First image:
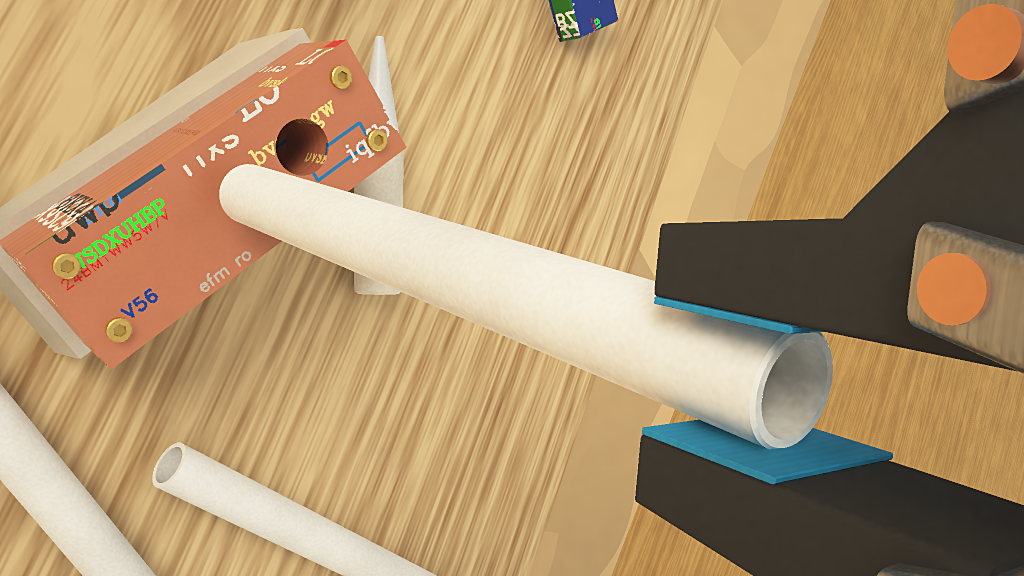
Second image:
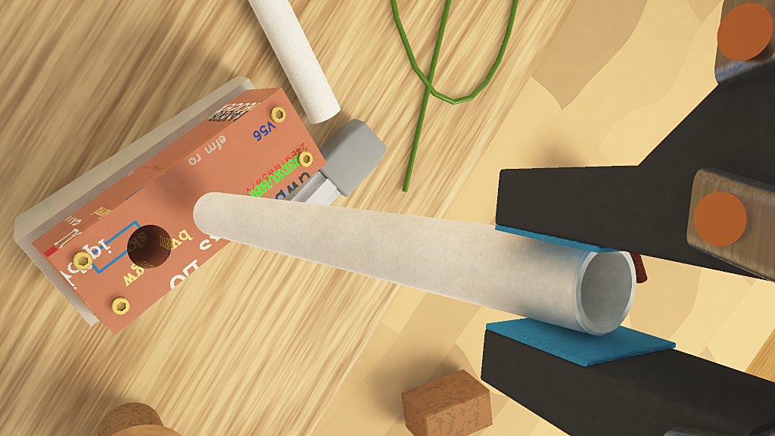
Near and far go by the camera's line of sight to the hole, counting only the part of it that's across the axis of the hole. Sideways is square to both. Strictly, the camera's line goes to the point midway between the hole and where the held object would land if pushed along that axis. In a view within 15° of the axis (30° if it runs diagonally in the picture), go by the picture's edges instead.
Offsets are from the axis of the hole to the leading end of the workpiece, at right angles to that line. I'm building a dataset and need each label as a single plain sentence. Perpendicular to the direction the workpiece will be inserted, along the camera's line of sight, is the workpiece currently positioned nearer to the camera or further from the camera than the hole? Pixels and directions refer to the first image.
It is positioned nearer to the camera.

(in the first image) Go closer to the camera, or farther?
Farther.

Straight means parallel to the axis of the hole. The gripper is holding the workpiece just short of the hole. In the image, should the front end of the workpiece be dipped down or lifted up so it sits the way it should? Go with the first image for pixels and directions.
down

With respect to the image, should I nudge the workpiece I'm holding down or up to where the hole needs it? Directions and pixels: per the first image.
up

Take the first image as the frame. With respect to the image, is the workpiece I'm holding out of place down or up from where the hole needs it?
down

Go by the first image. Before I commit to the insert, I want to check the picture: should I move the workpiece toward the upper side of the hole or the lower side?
Move it toward the upper side in the picture.
